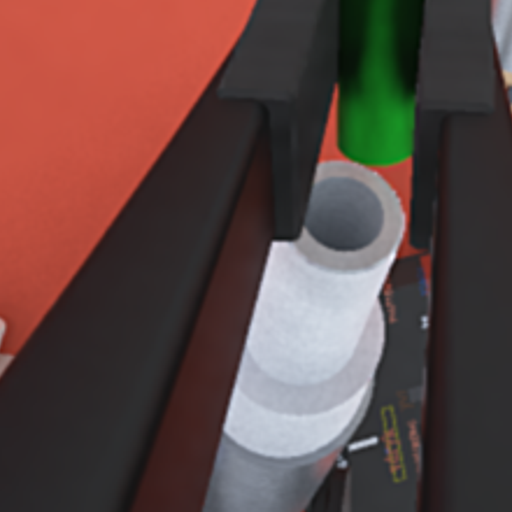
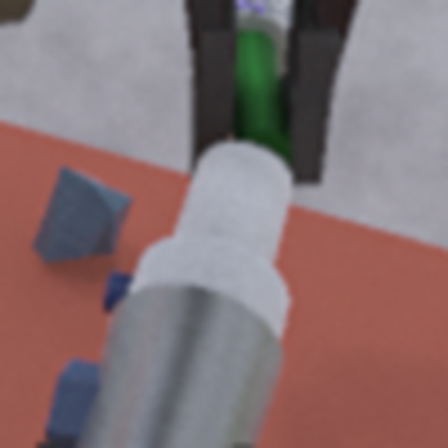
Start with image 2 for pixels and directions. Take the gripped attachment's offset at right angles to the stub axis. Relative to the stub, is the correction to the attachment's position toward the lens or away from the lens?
Away from the lens
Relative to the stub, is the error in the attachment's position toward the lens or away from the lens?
Toward the lens
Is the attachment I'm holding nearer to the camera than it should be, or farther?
It's nearer than it should be.
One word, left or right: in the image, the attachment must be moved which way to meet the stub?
right
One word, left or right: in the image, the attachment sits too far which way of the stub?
left
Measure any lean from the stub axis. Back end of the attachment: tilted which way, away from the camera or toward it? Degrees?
Away from the camera, 10°
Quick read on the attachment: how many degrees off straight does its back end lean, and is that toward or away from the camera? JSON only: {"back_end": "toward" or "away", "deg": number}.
{"back_end": "away", "deg": 10}
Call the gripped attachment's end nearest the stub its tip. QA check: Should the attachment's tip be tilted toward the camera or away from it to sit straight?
The tip should be tilted 10° away from the camera.
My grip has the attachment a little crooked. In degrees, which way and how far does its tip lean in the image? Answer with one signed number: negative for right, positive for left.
-15°
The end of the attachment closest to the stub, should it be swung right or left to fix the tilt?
It should be swung left.
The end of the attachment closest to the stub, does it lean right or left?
It leans right.
